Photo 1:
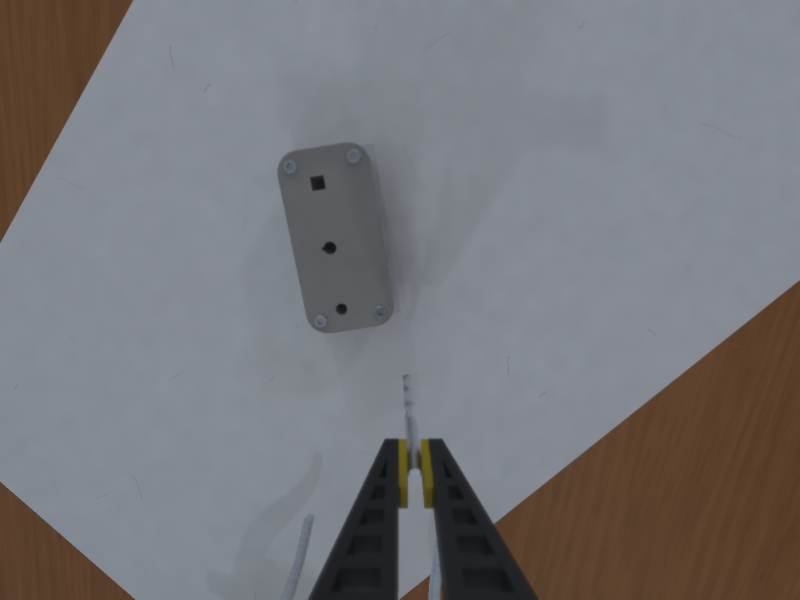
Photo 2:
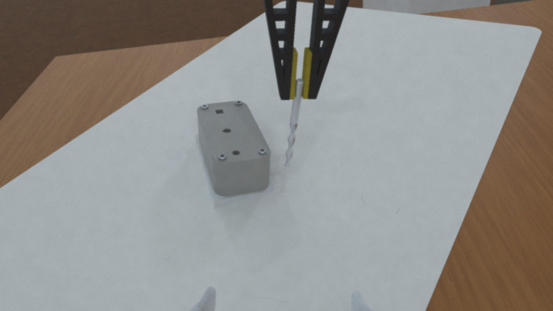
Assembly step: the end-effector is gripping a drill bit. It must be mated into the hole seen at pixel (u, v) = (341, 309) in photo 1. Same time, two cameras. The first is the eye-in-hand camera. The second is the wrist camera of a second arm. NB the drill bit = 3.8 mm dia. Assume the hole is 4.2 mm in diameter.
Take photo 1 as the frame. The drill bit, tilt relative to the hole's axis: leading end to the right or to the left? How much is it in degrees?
Left, 3°

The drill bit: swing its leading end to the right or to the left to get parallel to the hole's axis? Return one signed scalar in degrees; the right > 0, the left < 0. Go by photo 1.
+3

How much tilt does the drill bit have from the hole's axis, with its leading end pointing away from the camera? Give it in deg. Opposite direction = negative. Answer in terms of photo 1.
-7

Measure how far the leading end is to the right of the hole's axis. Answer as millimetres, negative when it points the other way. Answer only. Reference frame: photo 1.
+29.2

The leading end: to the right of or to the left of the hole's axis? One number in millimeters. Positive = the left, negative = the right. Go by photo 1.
-29.2

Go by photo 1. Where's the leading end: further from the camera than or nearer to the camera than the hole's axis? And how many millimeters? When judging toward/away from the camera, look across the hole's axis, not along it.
Further, 18.8 mm
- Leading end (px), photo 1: (407, 376)
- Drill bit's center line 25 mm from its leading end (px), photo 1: (410, 414)
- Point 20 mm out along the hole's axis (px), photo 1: (333, 322)
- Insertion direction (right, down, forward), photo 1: [0.00, -0.20, 0.98]
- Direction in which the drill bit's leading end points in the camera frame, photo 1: [-0.02, -0.32, 0.95]
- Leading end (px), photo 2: (287, 165)
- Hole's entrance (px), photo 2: (236, 152)
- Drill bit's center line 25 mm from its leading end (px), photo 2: (292, 128)
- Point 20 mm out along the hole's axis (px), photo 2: (235, 122)
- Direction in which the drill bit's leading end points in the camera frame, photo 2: [-0.09, 0.73, 0.68]
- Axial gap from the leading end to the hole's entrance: 7.5 mm
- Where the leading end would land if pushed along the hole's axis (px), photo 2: (286, 176)
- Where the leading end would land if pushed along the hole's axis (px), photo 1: (406, 369)

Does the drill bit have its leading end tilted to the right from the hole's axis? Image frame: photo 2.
No

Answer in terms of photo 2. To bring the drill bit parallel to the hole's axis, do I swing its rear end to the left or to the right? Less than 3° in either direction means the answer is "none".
none
